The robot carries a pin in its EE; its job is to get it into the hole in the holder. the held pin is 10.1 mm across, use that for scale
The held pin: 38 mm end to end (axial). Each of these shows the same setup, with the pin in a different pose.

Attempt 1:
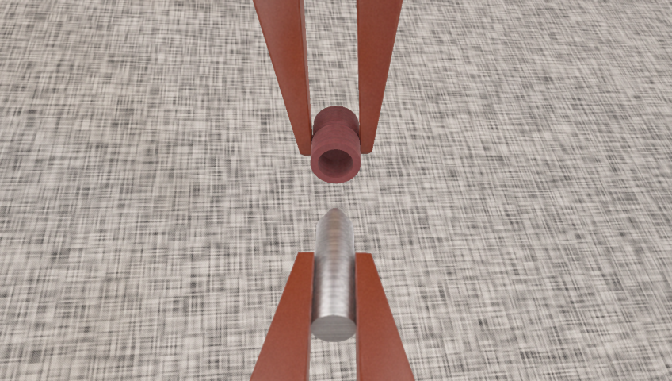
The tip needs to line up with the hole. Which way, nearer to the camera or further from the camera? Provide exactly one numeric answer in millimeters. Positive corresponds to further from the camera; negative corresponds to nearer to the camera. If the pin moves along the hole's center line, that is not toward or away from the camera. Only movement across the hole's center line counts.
+2
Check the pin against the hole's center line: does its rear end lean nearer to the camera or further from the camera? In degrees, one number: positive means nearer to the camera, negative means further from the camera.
0
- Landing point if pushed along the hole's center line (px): (336, 159)

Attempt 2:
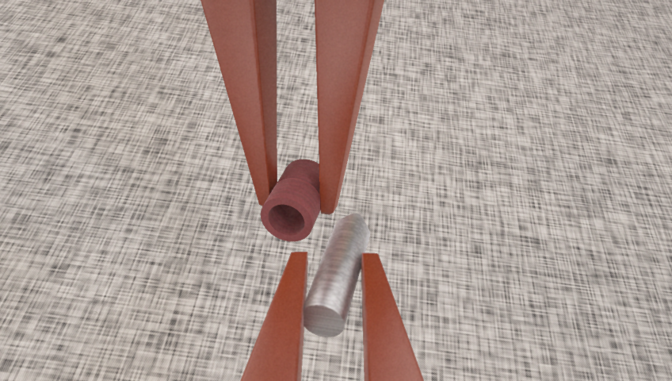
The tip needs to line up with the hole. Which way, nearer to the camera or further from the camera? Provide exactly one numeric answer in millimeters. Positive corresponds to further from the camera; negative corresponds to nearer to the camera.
+12
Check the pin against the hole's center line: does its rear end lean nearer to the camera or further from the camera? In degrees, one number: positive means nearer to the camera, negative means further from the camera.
0
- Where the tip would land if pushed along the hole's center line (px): (357, 215)

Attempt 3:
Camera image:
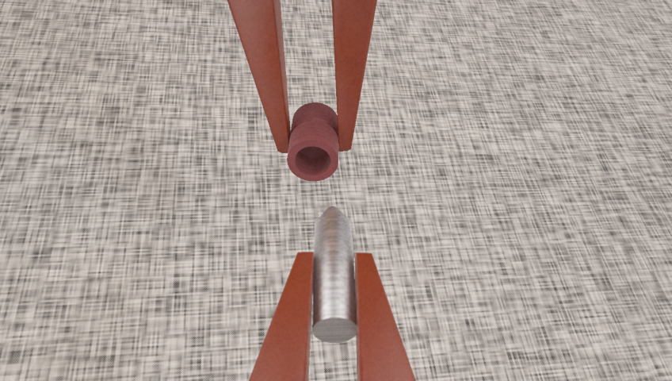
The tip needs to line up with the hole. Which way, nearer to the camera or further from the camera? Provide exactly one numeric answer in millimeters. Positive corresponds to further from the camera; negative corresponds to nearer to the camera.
0
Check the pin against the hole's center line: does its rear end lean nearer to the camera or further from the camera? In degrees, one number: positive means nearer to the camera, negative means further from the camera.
-2
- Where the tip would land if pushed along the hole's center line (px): (333, 161)

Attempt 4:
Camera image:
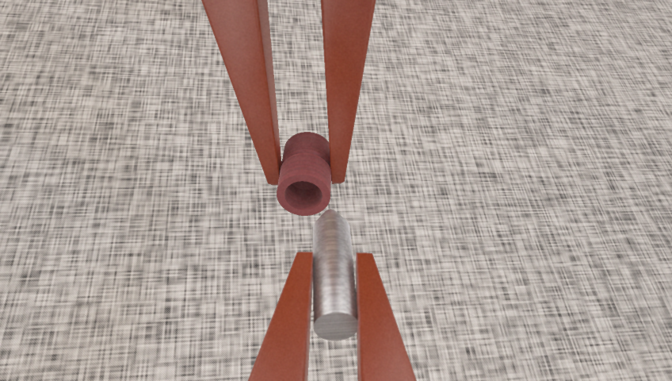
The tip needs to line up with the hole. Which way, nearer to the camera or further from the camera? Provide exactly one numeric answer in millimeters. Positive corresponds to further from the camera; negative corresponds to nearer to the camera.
+3
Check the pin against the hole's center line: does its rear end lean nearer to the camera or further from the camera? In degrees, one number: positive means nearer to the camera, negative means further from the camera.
+2
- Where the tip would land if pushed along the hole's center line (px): (331, 190)

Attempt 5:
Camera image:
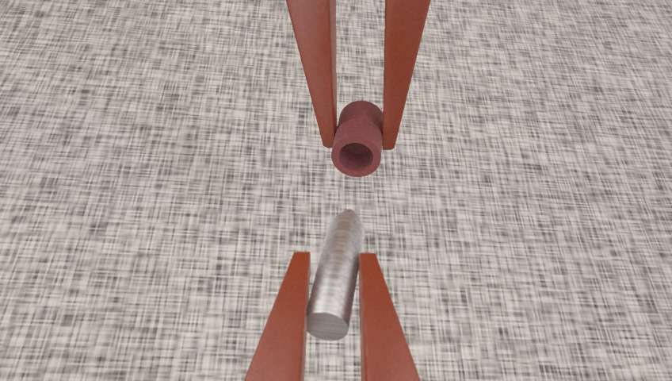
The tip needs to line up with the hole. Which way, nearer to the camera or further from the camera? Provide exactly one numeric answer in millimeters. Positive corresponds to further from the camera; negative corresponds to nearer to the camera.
+1
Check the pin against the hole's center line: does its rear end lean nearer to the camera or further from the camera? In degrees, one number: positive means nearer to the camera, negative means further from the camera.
+1
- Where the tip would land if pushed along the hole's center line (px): (358, 154)

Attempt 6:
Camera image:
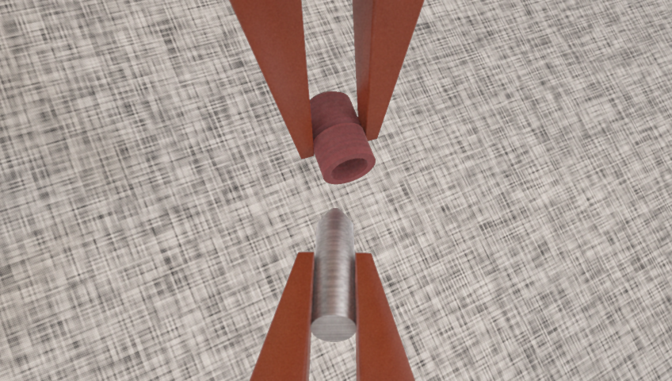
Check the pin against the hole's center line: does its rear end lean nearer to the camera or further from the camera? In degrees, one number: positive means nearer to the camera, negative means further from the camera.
+27
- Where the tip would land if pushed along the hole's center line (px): (322, 178)

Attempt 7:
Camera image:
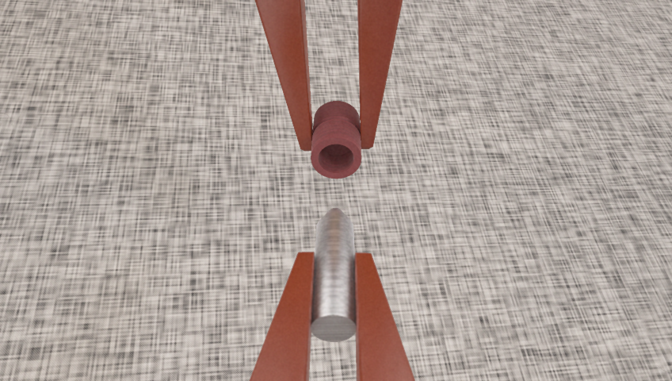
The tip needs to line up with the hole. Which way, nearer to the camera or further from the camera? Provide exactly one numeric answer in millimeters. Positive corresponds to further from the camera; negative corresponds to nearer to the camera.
0
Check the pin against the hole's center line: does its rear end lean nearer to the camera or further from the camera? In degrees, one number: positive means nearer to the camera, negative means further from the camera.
0
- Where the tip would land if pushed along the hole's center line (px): (336, 158)

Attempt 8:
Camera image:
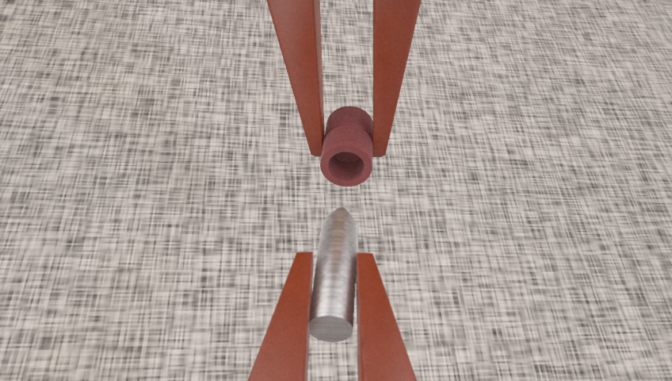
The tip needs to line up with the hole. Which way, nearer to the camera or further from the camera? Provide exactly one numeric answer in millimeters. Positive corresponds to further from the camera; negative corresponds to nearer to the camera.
0
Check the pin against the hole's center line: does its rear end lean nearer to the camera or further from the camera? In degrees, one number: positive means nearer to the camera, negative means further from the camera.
0
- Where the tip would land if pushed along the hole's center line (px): (345, 166)
